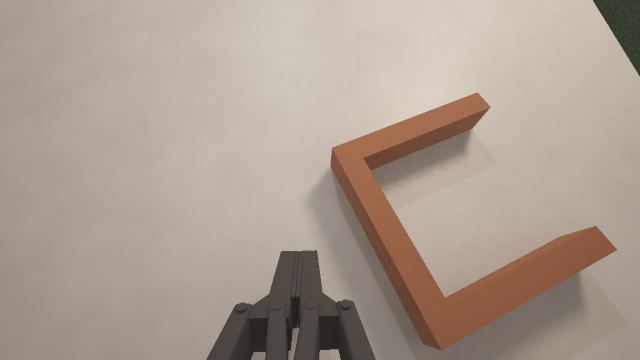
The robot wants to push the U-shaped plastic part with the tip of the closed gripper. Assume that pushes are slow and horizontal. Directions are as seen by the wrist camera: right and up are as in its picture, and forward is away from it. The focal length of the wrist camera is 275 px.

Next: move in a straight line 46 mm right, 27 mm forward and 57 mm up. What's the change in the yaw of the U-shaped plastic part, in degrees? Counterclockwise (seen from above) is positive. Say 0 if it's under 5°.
-17

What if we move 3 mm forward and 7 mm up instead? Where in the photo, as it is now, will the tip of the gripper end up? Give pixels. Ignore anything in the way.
[300, 251]

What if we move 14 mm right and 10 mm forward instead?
[323, 259]
